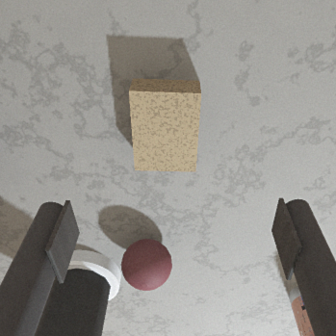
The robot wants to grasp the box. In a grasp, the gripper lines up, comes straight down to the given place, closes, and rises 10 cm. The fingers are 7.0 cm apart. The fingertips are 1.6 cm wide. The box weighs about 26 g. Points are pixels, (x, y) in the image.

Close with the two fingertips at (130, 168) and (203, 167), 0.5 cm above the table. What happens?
The fingers miss it, and close on air.
